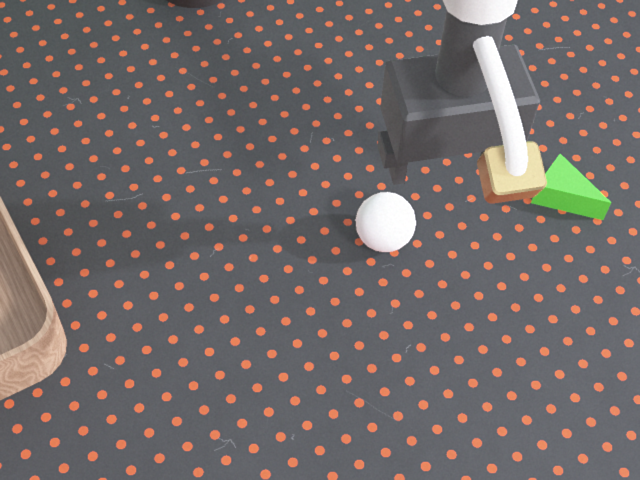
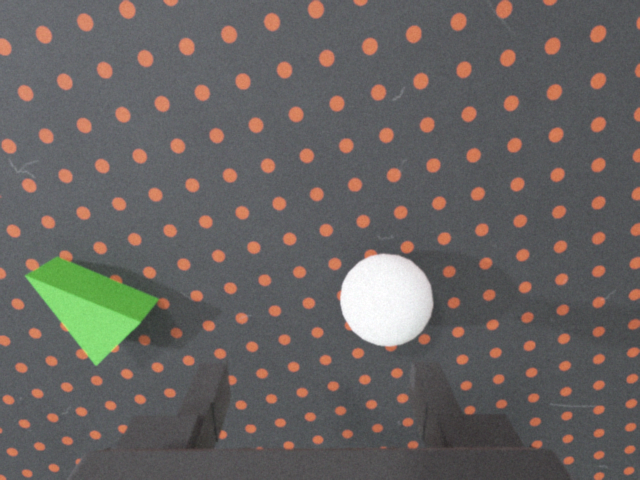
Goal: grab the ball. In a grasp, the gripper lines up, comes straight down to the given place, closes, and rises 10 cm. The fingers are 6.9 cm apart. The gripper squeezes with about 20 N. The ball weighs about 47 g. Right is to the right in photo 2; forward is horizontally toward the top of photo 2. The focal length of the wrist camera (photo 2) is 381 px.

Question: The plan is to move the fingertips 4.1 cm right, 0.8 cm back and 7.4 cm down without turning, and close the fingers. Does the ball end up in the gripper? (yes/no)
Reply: yes

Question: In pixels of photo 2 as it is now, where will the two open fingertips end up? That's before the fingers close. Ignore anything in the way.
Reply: [330, 302] and [450, 301]
